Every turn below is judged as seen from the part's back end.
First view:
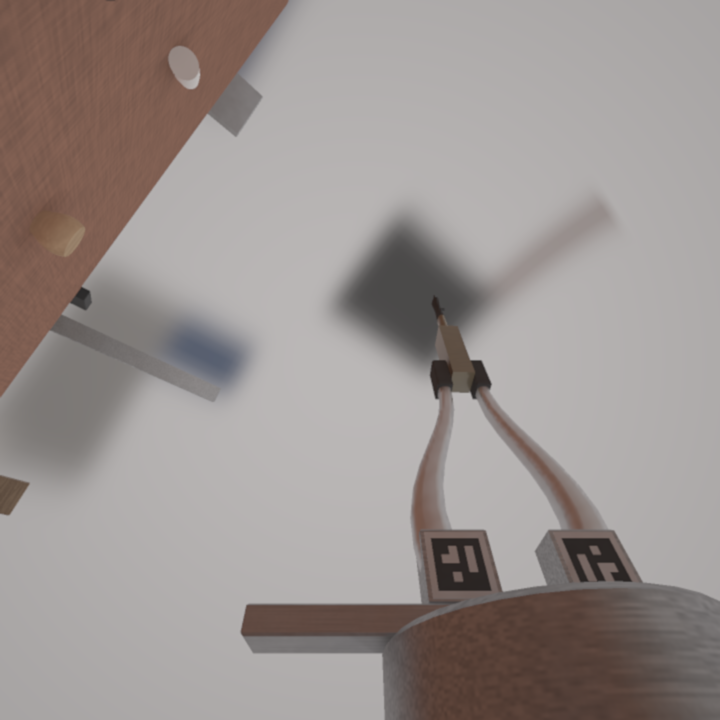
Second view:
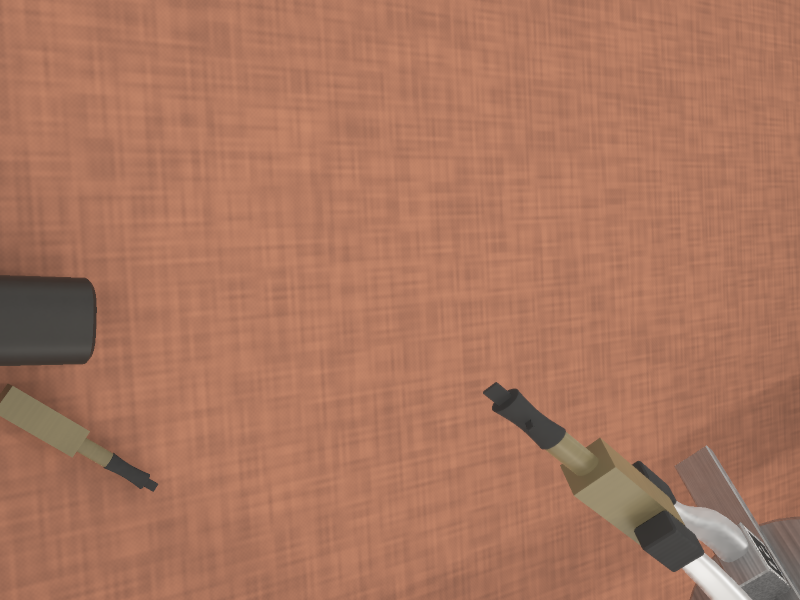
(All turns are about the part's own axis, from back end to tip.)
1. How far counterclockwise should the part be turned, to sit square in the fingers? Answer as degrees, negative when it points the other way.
+1
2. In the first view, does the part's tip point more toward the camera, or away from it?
Away
